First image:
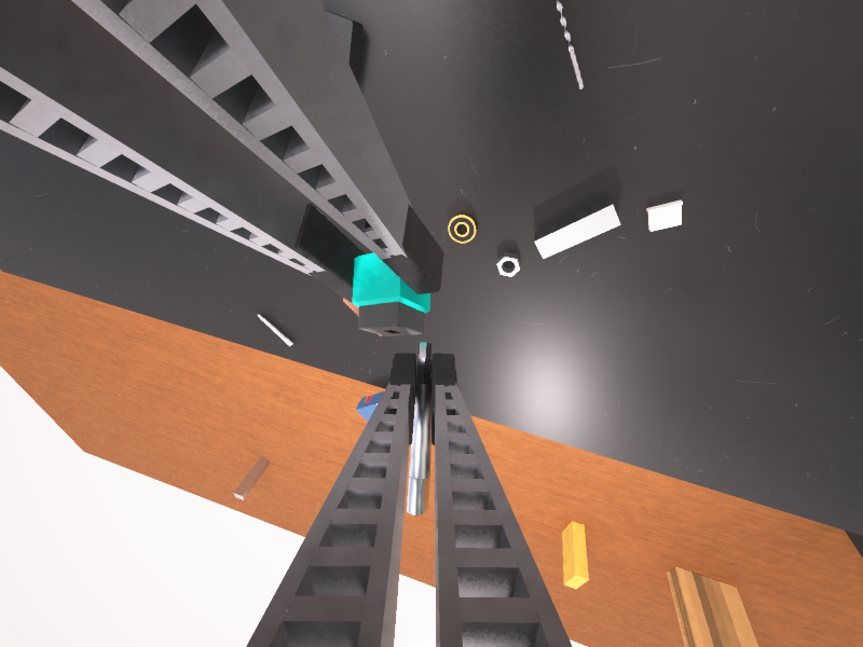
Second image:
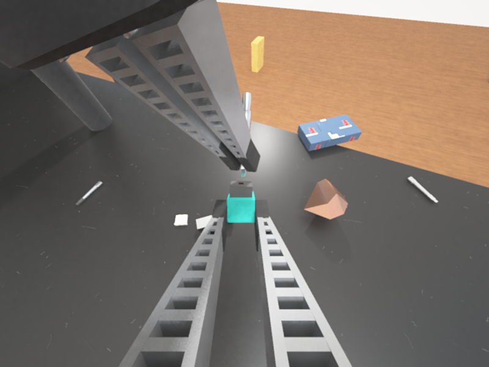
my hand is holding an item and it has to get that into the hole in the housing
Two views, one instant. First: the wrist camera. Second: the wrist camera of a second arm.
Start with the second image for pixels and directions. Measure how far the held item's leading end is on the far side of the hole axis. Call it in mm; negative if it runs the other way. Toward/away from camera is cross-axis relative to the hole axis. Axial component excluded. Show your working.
The second image: tip at [243, 176], hole at [241, 183]
The first image: tip at [425, 343], hole at [392, 331]
Let g be the gap along the axis, d the offset away from the second image's camera, and s the offset to the right in the second image
s ≈ 1.5 mm
In the second image it looks 5.9 mm out along the axis: 0.98 g + 0.22 d = 5.9
In the first image it looks 13.2 mm across the axis (right is positive): 0.55 d - 0.83 s = 13.2
Solving: g = 0.1 mm, d = 26.3 mm
Final answer: 26.3

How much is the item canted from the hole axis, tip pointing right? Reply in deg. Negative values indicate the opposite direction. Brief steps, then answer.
Tip at [243, 176]
50 mm back along its center line: [246, 109]
If it were straight, that would be at [243, 109]
The difference has a component of 3.3 px right
At about 1.35 px/mm, that's 3.3 / 1.35 = 2.4 mm
Its rear end leans asin(2.4 / 50) = 3° that way, so its tip points left
Final answer: -3

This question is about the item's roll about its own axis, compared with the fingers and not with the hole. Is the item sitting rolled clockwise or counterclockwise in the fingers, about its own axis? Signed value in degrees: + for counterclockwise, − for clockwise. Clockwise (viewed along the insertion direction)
23

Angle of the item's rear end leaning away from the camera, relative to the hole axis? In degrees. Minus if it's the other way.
0

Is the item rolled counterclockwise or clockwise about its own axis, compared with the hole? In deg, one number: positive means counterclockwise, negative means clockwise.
-4

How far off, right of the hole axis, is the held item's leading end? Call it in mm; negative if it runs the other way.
1.5

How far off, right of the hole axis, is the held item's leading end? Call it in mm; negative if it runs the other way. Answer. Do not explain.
1.5
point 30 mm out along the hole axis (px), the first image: [389, 429]
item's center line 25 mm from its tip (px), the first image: [422, 408]
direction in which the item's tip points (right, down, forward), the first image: [0.05, -0.99, 0.17]
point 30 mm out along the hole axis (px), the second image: [241, 136]
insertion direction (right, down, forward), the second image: [0.00, 0.98, 0.22]
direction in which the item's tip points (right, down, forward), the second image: [-0.05, 0.98, 0.21]
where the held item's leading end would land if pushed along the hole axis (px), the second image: [243, 176]
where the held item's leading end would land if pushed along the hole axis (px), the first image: [425, 342]
